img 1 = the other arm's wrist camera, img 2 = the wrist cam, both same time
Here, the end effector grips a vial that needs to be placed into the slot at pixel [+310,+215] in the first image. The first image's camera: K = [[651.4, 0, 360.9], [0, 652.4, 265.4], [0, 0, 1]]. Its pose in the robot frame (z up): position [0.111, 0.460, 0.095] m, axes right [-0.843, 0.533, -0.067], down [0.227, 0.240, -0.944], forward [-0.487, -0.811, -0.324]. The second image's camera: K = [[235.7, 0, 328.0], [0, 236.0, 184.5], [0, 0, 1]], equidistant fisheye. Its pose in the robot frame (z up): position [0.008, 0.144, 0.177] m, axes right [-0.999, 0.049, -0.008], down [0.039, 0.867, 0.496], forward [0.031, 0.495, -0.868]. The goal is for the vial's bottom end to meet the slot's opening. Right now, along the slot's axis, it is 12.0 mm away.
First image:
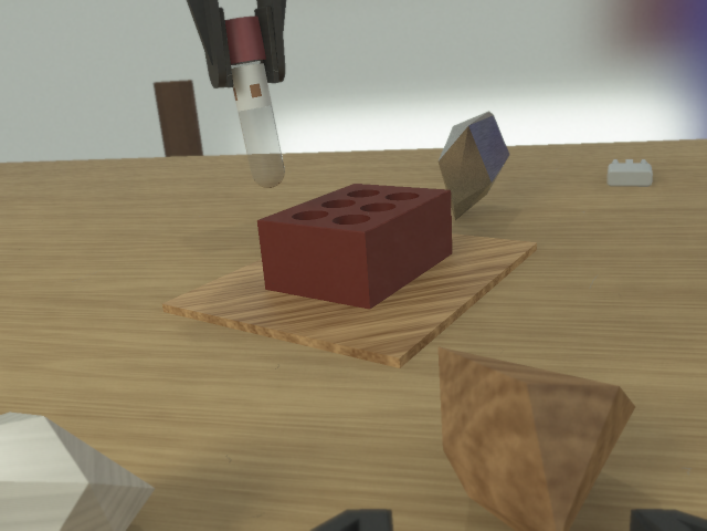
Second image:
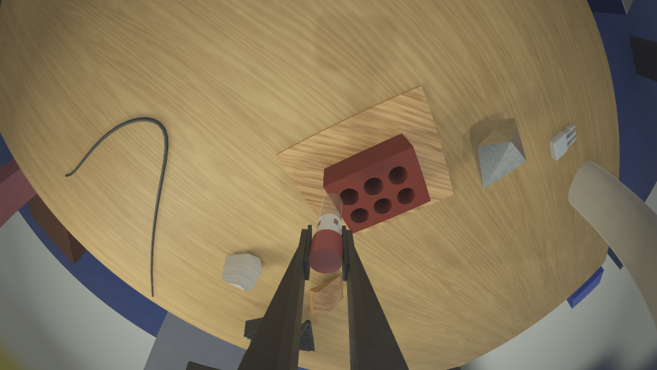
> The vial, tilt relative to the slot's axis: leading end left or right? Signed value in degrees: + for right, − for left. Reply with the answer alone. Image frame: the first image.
5

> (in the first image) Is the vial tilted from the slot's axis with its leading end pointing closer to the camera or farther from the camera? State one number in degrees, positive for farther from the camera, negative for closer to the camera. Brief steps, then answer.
If it were straight, the vial would be seen about 79° from end-on
It's seen about 82° from end-on
Its rear end leans 82 - 79 = 3° farther from the camera, so its leading end points closer to the camera
Answer: -3

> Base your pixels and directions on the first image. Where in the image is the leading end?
(271, 187)

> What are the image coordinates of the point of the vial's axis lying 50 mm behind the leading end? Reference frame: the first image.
(243, 53)

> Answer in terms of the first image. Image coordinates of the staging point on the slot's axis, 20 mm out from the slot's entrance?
(305, 164)

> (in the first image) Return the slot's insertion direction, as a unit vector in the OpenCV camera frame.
[0.07, 0.94, 0.32]

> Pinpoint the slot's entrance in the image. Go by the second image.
(349, 197)

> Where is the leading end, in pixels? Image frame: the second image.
(332, 198)

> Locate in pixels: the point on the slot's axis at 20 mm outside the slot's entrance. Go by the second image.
(351, 213)

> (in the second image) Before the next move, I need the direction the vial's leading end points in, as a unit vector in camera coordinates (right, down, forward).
[0.07, -0.41, 0.91]

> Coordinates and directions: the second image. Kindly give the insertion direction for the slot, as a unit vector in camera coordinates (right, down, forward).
[0.01, -0.50, 0.87]

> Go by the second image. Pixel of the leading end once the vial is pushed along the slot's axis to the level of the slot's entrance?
(332, 189)

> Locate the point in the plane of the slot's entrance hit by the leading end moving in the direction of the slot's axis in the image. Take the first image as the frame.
(274, 217)

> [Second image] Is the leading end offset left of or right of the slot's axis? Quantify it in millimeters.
Left, 11.5 mm

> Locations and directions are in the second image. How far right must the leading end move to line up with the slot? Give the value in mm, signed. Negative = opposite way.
11.5
